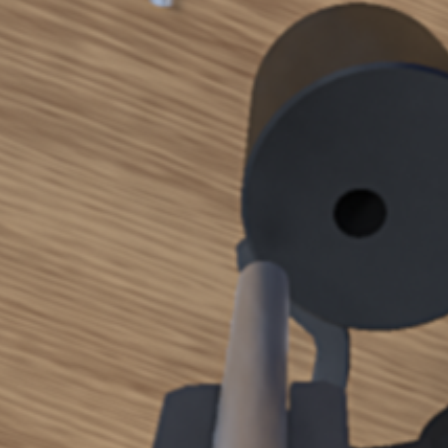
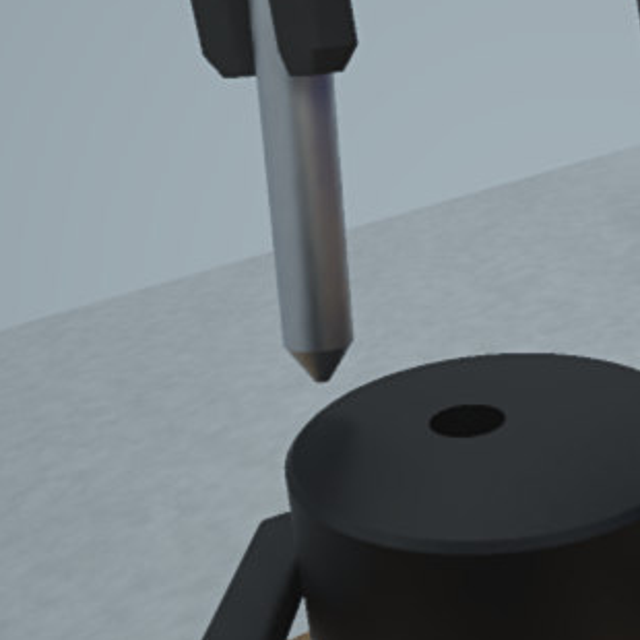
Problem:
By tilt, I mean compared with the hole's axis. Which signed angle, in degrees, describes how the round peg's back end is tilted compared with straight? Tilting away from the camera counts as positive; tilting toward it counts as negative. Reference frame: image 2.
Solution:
+2.7°

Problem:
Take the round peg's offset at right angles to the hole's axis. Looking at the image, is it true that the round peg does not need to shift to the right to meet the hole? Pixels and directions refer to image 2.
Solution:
No

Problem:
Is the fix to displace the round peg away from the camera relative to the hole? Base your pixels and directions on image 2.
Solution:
No

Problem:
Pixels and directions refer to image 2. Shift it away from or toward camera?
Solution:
Toward

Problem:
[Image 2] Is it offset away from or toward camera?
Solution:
Away

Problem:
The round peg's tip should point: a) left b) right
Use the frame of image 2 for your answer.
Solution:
b
